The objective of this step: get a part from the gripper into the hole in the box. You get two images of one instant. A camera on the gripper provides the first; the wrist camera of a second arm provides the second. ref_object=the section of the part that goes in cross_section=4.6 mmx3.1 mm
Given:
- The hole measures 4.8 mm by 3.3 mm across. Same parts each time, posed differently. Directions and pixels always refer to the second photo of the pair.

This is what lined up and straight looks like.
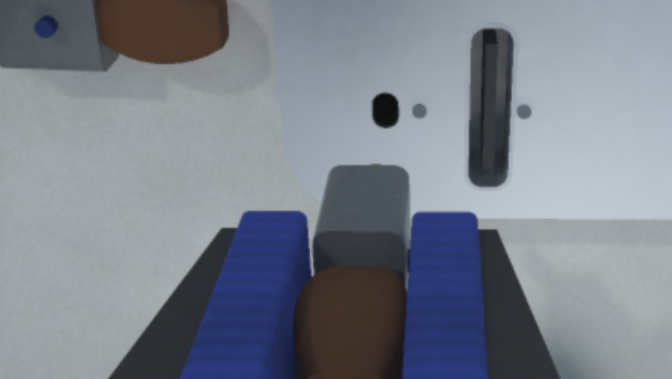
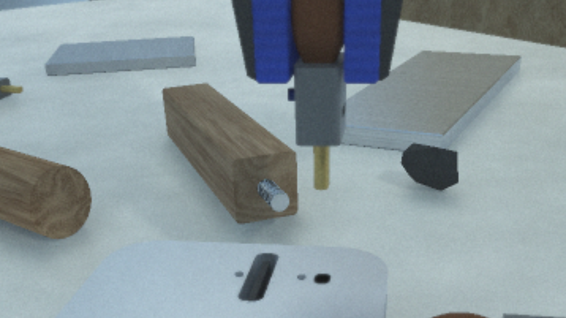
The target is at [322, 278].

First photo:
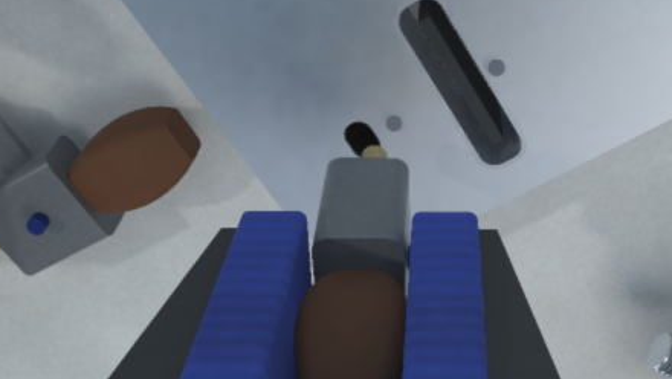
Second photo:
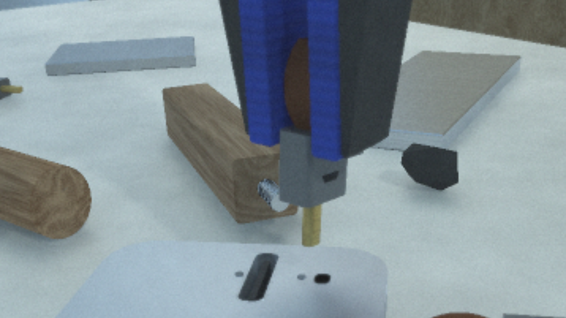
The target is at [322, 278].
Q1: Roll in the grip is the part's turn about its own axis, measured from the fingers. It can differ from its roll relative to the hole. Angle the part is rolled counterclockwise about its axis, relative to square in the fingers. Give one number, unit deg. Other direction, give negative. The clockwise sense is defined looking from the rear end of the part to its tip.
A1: 0
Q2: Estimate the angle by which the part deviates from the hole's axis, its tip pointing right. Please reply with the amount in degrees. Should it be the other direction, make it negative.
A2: -3
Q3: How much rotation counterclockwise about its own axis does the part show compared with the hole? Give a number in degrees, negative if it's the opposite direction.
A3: -31
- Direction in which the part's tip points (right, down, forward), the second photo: [-0.02, 0.87, 0.49]

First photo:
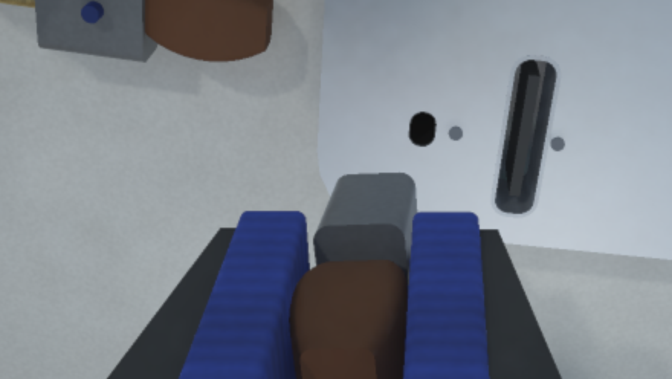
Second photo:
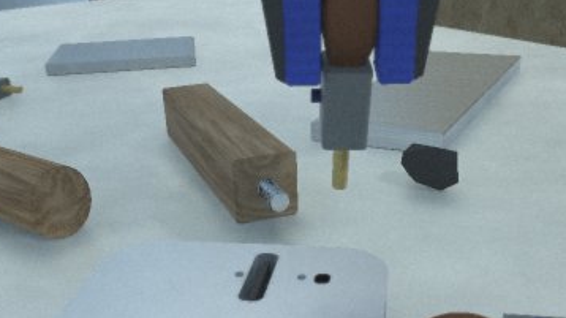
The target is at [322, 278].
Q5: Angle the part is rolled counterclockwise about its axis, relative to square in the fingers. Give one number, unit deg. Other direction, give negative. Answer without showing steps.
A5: 4
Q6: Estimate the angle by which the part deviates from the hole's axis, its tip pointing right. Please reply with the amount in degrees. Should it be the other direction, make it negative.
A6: -3
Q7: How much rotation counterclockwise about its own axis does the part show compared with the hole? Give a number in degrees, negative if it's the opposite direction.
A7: 10
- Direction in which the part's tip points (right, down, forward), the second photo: [0.00, 0.77, 0.63]

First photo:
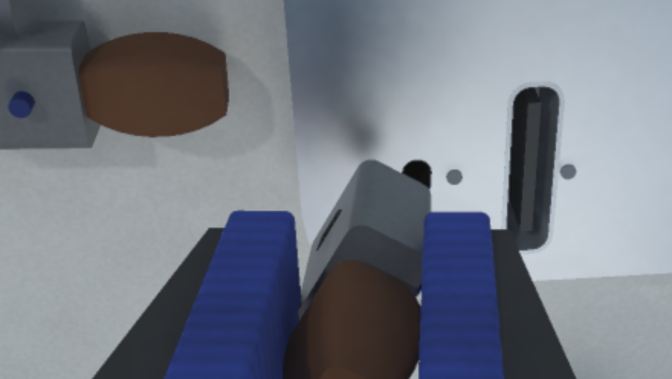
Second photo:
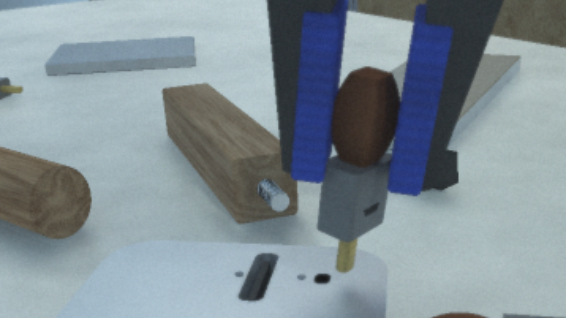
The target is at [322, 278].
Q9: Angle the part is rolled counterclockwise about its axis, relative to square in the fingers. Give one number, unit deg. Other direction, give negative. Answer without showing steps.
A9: -30
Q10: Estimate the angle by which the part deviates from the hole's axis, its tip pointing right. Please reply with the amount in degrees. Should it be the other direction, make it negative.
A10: -6
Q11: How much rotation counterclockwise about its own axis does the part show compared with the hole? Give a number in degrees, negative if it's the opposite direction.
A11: -30
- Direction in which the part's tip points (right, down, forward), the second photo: [-0.06, 0.79, 0.61]

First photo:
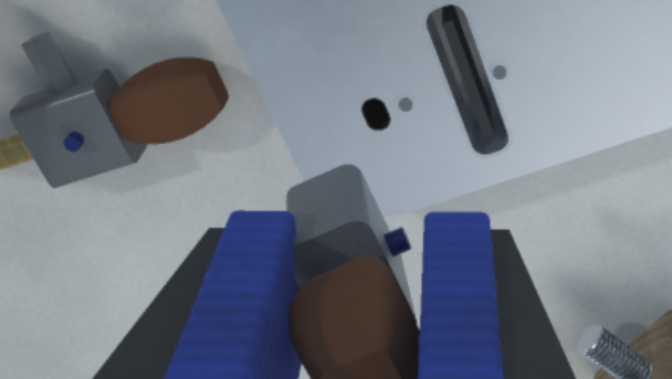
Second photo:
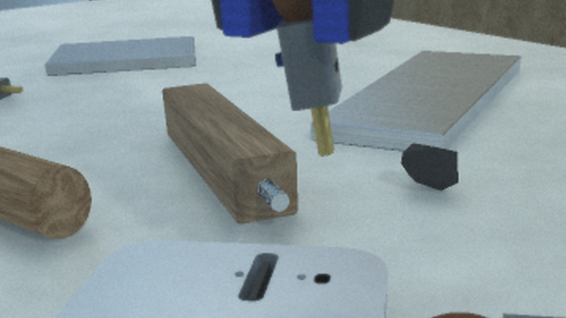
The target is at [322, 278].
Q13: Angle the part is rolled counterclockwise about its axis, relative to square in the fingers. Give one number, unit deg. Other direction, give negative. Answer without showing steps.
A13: 22
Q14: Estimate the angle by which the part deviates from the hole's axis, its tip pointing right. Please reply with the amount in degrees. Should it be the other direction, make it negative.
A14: 9
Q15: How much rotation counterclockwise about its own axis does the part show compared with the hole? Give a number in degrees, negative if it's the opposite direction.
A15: 2
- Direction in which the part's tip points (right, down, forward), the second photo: [0.19, 0.83, 0.52]

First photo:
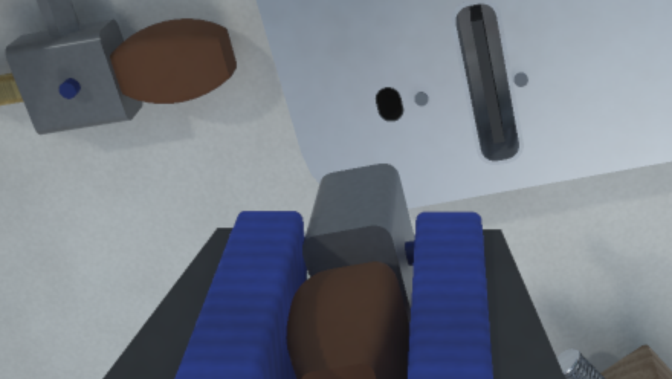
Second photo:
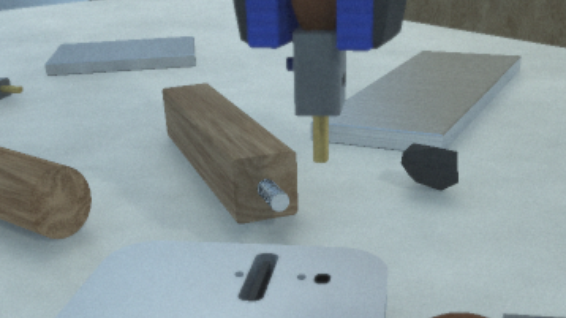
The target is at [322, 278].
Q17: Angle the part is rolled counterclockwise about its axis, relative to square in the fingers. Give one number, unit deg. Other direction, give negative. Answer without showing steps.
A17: 12
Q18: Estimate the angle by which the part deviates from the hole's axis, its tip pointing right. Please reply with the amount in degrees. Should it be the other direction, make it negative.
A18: 0
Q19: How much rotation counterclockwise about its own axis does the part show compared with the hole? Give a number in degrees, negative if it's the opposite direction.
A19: 0
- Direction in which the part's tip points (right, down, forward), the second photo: [0.04, 0.84, 0.55]
